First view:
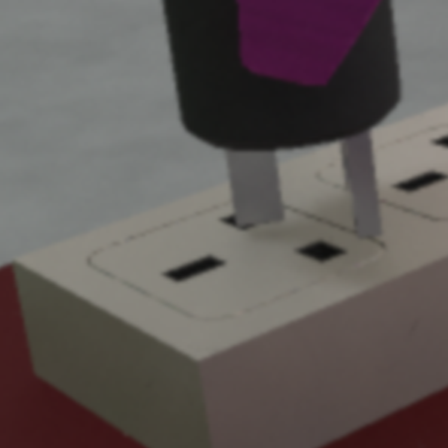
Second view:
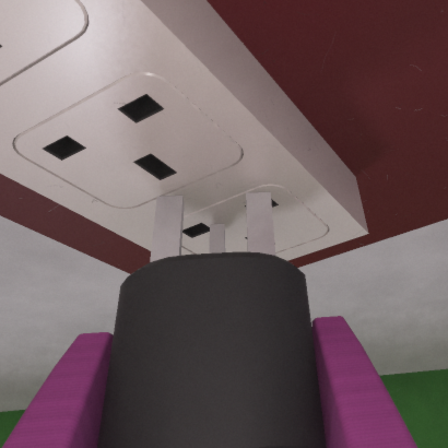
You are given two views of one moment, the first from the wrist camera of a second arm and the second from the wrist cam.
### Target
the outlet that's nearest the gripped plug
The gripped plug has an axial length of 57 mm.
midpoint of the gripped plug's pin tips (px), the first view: (305, 215)
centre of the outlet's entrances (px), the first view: (233, 253)
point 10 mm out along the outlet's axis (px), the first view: (224, 195)
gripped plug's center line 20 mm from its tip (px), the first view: (290, 99)
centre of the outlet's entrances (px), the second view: (246, 231)
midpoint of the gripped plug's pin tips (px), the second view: (216, 216)
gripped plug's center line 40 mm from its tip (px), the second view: (215, 380)
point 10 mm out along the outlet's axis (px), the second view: (248, 263)
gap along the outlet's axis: 1.7 mm
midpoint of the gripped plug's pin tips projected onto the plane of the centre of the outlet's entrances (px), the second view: (216, 210)
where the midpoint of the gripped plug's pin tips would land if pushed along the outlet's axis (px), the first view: (306, 224)
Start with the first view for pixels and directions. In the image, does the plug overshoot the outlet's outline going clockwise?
Yes.
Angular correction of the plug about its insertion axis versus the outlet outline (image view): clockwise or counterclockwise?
counterclockwise
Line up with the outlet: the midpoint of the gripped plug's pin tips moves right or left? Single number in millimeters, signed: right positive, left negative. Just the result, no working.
-12.6
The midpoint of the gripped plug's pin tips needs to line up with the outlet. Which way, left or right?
left
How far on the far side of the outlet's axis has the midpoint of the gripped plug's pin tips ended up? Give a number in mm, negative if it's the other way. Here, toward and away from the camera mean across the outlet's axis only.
8.0
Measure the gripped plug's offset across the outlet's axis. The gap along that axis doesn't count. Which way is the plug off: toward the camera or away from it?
Away from the camera, 8.0 mm.
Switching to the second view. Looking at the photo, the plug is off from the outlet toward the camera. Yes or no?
Yes
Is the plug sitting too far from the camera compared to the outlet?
No
